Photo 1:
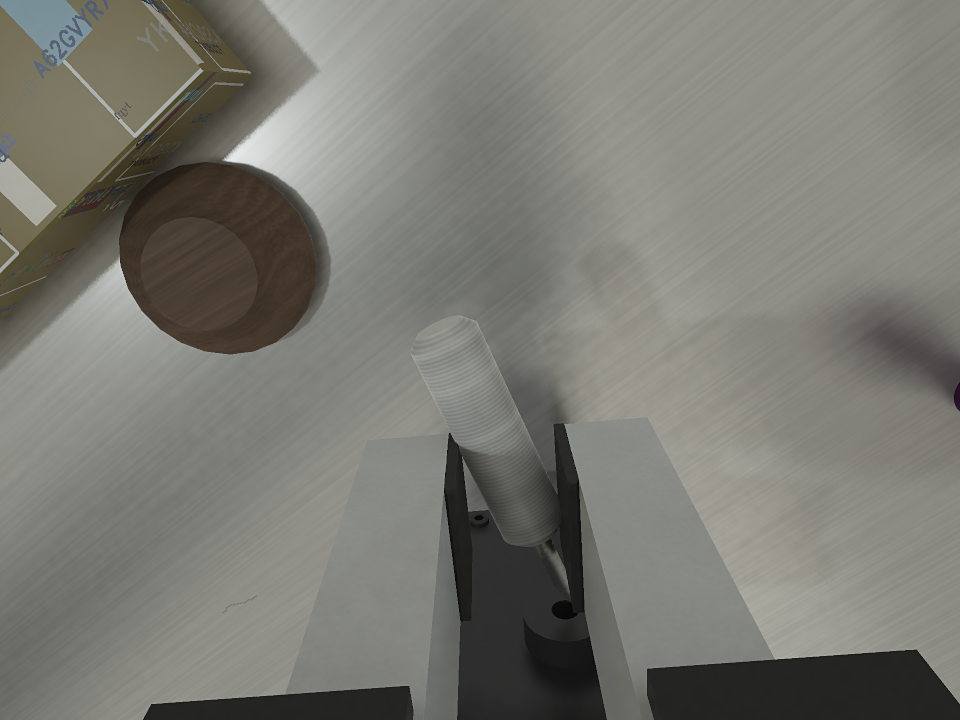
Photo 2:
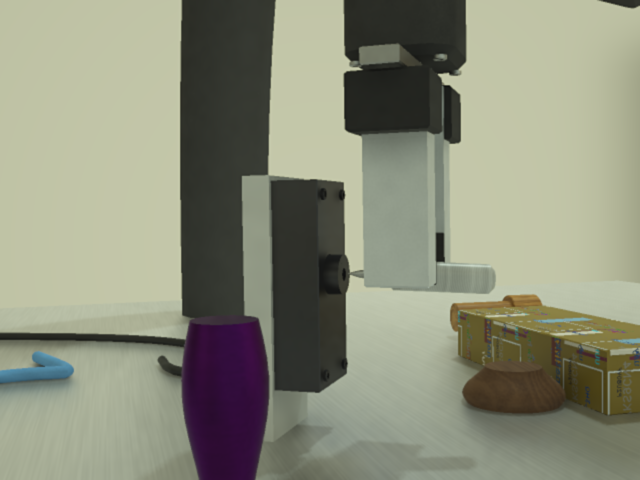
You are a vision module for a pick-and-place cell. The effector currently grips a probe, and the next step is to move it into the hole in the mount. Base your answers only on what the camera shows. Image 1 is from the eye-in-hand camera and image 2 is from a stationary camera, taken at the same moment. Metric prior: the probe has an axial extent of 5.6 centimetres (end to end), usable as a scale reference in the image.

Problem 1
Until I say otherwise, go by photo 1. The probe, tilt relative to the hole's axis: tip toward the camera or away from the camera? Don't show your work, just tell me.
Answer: toward
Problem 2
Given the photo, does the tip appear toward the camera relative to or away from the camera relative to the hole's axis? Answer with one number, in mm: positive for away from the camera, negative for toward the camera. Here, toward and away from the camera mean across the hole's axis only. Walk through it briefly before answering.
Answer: Photo 1: tip at (571, 602), hole at (565, 609)
Photo 2: tip at (348, 273), hole at (344, 274)
Let g be the gap along the axis, d the offset away from photo 1's camera, and s the offset to the right in photo 1
s ≈ 1.2 mm
In photo 1 it looks 1.3 mm out along the axis: 0.75 g + 0.66 d = 1.3
In photo 2 it looks -0.4 mm across the axis (down is positive): 1.0 d = -0.4
Solving: g = 2.1 mm, d = -0.4 mm
Answer: -0.4
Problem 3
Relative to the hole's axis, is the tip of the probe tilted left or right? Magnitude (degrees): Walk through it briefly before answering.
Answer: Tip at (571, 602)
50 mm back along its center line: (455, 361)
If it were straight, that would be at (557, 341)
The difference has a component of 104.3 px left
At about 6.33 px/mm, that's 104.3 / 6.33 = 16.5 mm
Its tail end leans asin(16.5 / 50) = 19° that way, so its tip points right
Answer: right, 19°
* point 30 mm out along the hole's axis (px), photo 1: (557, 465)
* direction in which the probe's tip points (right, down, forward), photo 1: [0.41, 0.87, 0.27]
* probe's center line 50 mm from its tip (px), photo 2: (477, 278)
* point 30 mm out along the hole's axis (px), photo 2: (420, 275)
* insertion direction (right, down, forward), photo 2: [-0.95, 0.00, 0.32]
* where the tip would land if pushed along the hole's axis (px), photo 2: (343, 273)
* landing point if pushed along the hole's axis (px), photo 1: (571, 610)
